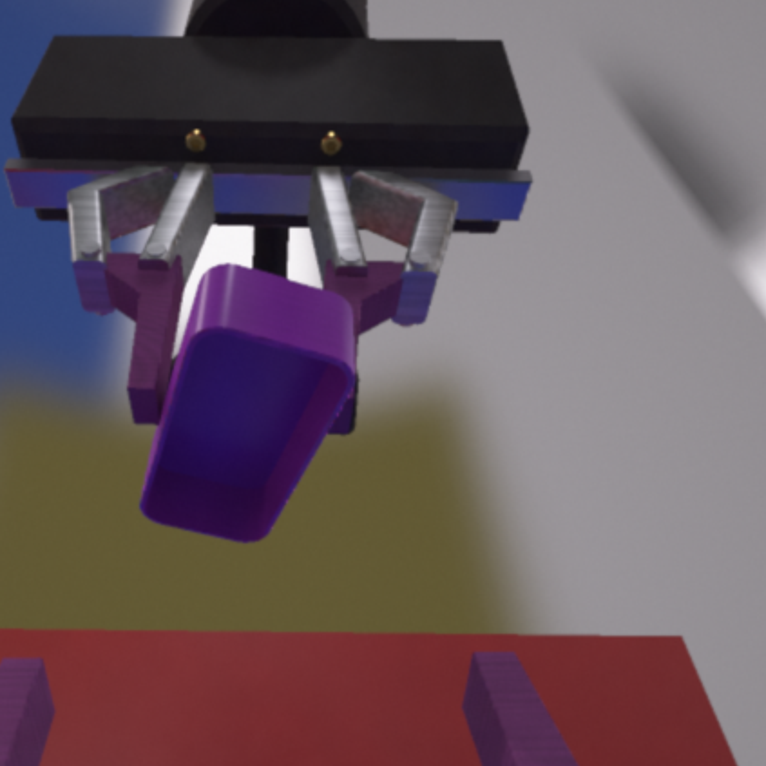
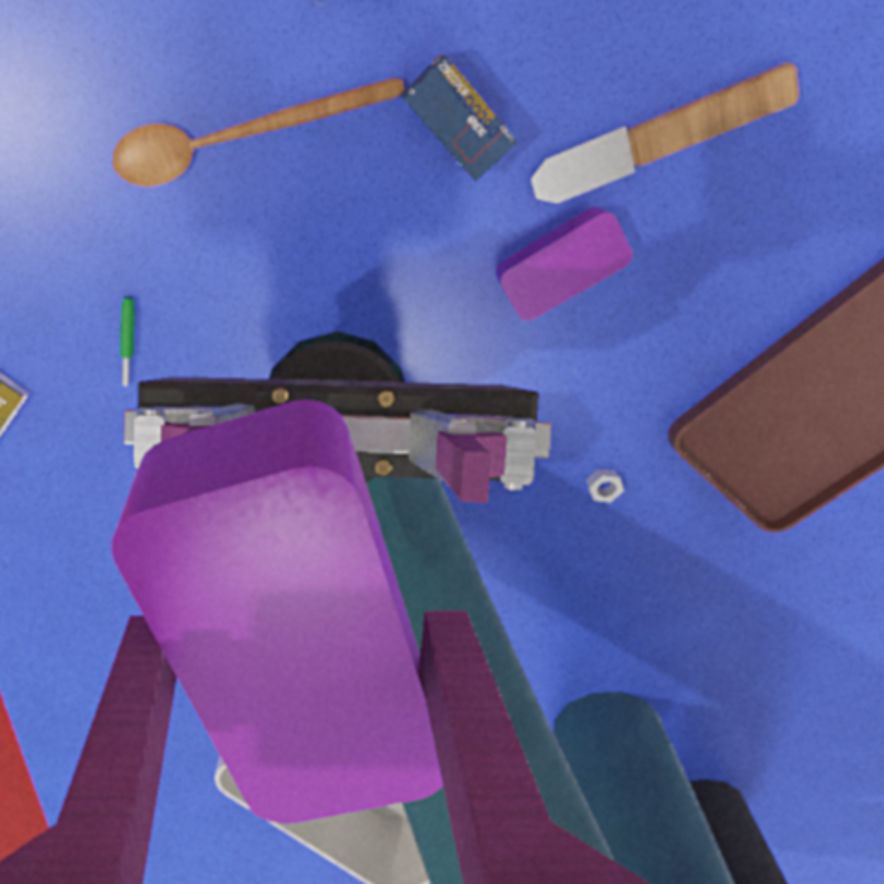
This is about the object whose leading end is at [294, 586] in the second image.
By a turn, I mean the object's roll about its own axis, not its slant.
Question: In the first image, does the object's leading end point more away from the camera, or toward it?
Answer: toward
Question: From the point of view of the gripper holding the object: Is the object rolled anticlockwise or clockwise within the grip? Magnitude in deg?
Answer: anticlockwise, 17 deg
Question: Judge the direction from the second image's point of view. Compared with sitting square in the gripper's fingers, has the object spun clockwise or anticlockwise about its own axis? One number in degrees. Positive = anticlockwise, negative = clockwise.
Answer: 17
